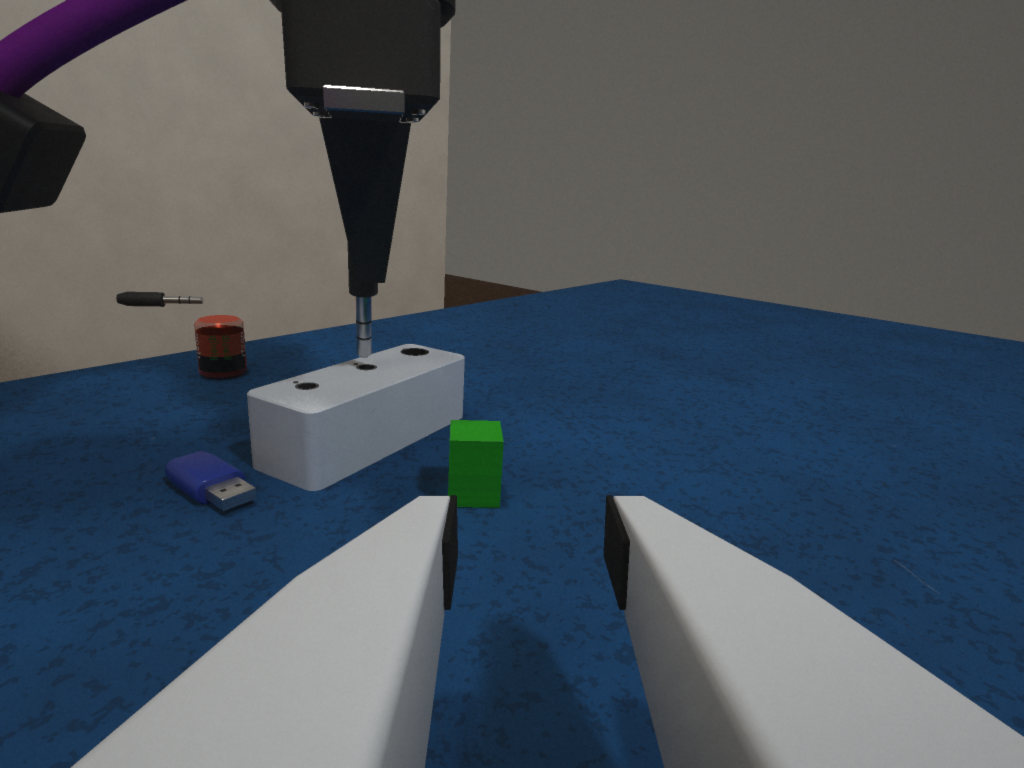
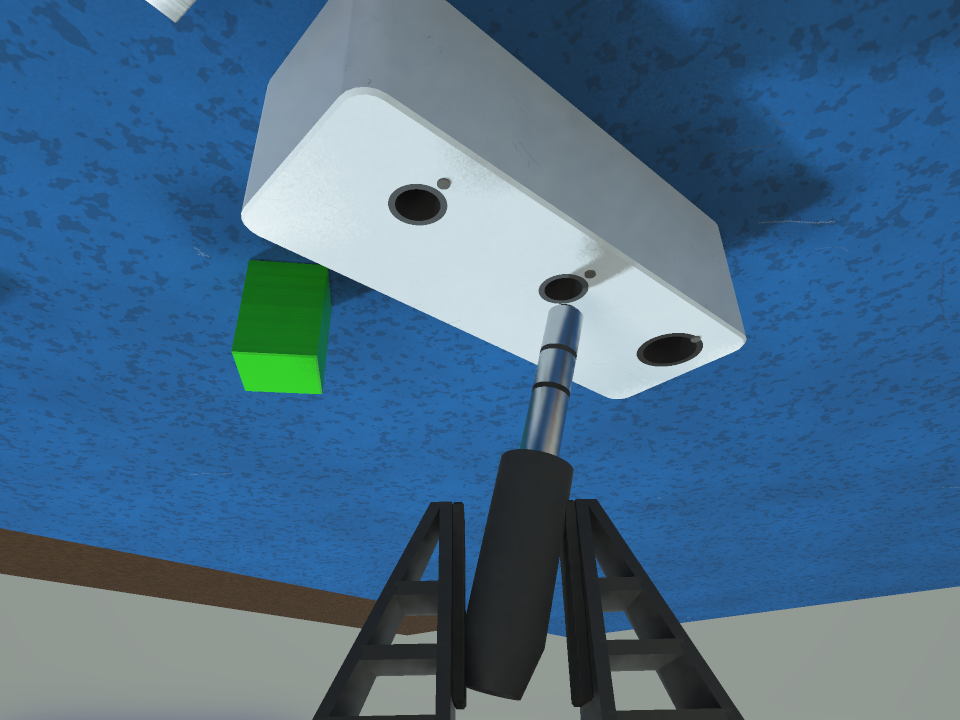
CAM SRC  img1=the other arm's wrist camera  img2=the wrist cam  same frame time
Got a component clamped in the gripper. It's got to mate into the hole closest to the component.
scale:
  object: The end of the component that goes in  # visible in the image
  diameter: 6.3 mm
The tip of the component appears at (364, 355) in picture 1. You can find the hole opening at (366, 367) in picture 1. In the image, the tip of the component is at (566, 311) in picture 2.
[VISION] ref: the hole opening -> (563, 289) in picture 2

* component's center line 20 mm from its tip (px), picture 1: (363, 313)
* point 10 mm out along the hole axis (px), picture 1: (366, 345)
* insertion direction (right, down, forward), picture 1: [-0.05, 0.95, 0.31]
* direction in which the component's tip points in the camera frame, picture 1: [-0.11, 0.85, 0.52]
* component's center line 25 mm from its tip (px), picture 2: (542, 436)
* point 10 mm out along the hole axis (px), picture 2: (568, 334)
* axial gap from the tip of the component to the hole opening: 6 mm
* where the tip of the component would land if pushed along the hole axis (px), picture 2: (564, 286)
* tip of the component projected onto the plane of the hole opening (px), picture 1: (364, 367)
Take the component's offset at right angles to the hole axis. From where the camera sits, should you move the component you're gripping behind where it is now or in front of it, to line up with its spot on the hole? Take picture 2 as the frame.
Behind
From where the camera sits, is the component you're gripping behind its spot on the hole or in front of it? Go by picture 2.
In front
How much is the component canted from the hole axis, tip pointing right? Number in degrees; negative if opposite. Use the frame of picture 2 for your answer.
14
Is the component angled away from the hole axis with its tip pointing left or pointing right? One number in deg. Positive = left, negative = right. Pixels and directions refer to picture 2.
-14
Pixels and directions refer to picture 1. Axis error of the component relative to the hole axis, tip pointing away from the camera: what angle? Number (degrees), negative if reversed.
14
